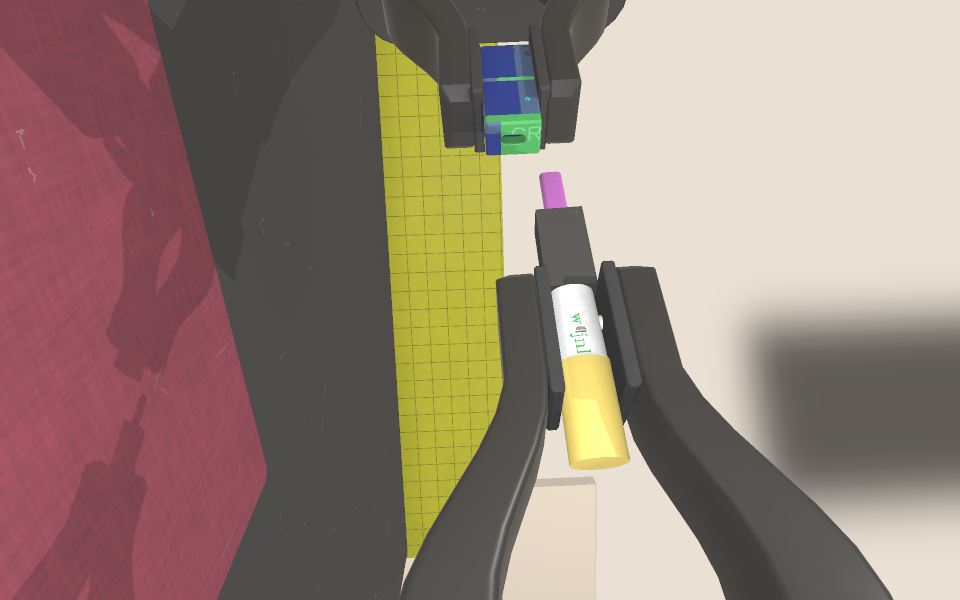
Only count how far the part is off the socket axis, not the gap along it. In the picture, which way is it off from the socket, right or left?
right
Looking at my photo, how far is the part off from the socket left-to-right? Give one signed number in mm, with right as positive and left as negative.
+6 mm
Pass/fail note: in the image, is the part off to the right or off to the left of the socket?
Off to the right
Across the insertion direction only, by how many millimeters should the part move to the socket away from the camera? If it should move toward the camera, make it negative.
-7 mm
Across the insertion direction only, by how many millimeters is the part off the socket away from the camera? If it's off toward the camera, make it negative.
+7 mm
